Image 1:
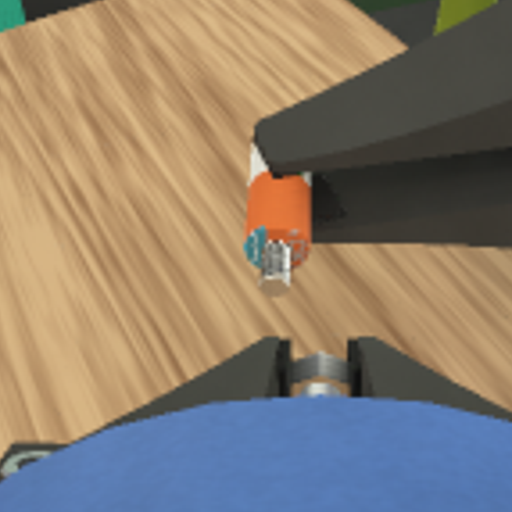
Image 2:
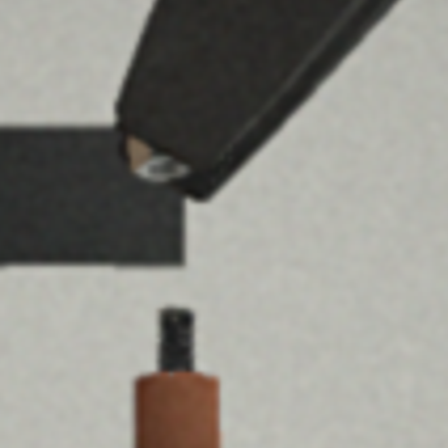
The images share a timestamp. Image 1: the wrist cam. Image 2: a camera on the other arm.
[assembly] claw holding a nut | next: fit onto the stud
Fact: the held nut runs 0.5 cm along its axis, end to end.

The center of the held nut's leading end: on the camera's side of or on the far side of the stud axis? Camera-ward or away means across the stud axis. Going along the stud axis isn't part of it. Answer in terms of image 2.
Camera's side
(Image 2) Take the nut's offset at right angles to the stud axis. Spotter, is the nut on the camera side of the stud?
Yes
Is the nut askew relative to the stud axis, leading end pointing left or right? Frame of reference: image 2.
Right
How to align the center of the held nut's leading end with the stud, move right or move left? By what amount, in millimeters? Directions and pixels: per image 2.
Right, 0.9 mm
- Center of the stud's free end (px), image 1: x=274, y=287
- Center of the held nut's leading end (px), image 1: x=319, y=368
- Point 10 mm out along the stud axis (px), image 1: x=273, y=326
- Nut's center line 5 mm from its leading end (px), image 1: x=320, y=393
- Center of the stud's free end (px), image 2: x=176, y=310
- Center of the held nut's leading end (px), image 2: x=170, y=168
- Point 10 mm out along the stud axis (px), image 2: x=176, y=244
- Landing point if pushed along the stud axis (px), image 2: x=170, y=298
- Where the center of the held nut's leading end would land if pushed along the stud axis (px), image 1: x=319, y=290
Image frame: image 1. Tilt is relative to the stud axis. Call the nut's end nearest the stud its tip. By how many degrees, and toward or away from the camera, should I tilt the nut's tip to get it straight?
7 degrees, away from the camera.
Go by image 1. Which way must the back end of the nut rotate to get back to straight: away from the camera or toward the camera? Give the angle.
Toward the camera, 7°
